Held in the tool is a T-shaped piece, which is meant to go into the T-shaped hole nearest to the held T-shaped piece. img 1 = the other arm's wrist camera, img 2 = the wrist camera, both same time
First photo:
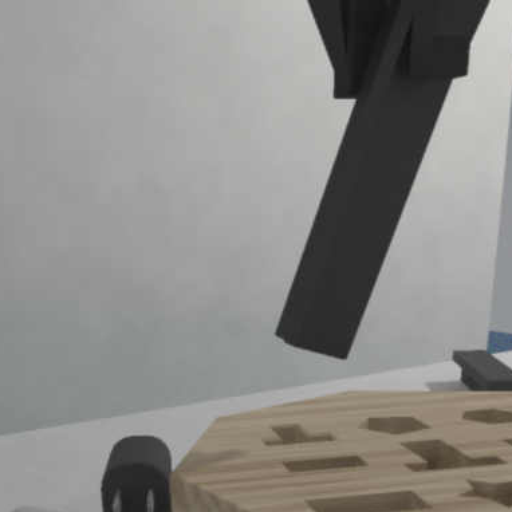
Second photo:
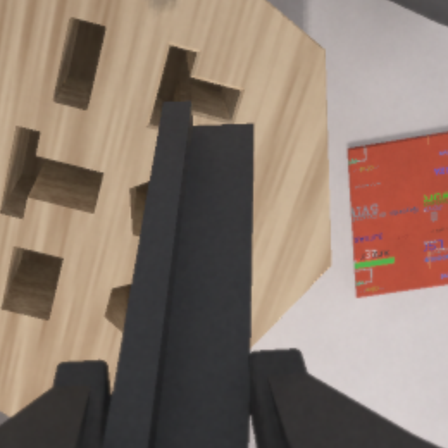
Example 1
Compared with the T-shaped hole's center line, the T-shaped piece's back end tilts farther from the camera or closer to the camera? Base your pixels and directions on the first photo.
Farther

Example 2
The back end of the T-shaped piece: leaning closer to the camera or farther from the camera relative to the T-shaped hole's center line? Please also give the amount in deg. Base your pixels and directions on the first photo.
5.4° farther

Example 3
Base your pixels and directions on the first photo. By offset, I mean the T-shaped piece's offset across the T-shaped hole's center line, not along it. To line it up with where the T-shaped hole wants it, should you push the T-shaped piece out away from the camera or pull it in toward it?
Pull in

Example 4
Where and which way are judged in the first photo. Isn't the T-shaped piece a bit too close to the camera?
No

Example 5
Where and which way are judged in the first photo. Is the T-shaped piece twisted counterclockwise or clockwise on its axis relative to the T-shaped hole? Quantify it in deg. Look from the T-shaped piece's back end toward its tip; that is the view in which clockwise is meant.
19.4° counterclockwise

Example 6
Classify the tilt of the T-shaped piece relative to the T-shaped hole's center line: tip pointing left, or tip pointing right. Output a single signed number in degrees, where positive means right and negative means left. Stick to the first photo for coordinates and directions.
-19.3

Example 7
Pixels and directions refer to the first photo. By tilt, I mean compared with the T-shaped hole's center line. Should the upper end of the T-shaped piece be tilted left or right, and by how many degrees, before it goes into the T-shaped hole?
Left, 19.3 degrees
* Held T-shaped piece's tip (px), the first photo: (301, 346)
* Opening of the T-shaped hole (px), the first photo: (292, 433)
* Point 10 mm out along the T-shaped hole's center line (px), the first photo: (292, 404)
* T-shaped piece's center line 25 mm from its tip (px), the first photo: (328, 271)
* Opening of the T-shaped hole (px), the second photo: (197, 96)
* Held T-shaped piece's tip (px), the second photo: (210, 137)
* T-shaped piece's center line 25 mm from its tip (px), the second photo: (204, 198)
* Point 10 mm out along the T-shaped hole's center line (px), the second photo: (199, 103)
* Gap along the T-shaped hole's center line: 29 mm
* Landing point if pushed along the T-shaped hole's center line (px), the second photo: (204, 111)
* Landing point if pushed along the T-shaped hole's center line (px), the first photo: (300, 430)
